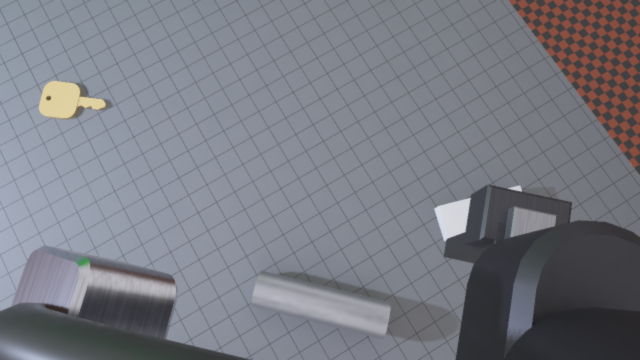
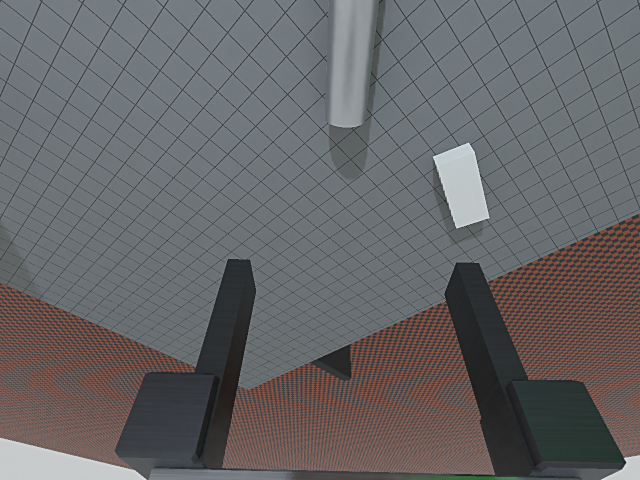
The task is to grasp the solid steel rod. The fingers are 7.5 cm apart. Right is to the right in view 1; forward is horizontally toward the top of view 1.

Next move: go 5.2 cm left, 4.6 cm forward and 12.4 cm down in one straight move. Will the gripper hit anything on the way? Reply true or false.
true
